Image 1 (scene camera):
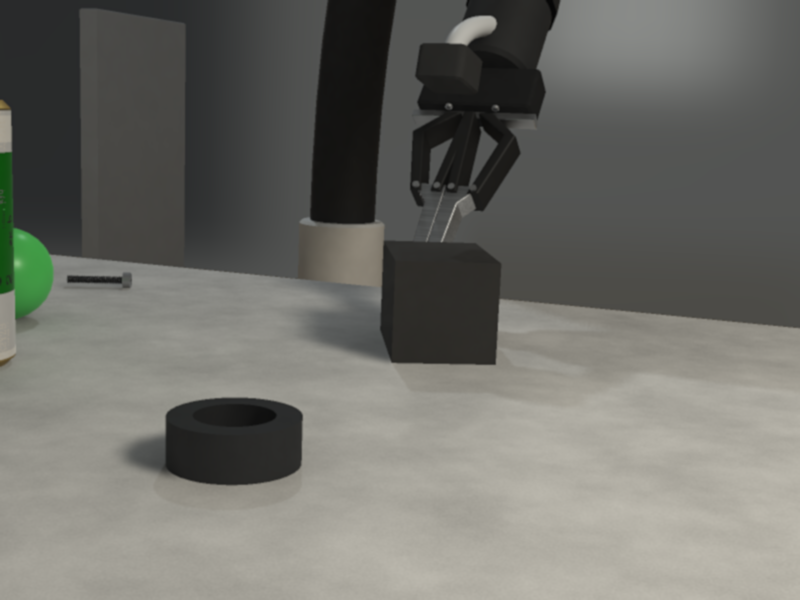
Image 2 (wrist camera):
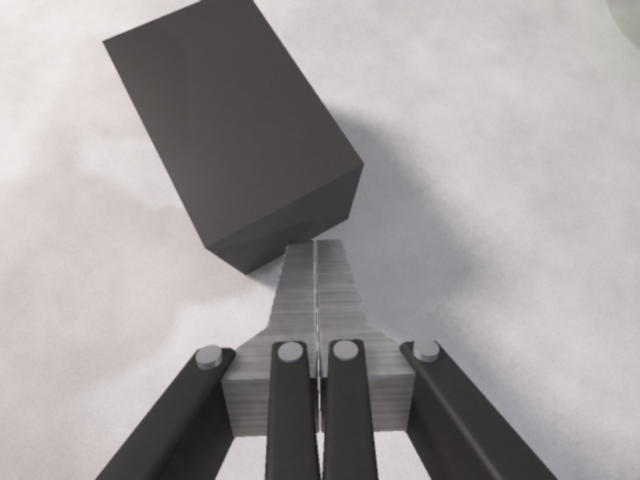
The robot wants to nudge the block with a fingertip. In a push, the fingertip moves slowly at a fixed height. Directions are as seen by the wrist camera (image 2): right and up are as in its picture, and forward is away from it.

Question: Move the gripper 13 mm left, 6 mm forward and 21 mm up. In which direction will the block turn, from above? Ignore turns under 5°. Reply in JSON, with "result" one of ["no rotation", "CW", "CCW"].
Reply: {"result": "no rotation"}

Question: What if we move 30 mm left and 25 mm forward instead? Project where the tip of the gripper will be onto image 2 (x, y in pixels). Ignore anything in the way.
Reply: [247, 256]

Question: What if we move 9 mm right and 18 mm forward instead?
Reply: [337, 257]

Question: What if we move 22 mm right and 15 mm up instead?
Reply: [377, 217]

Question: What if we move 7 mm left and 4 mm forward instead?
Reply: [296, 259]

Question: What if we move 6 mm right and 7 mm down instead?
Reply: [331, 280]

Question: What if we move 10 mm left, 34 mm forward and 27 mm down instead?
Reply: [295, 312]
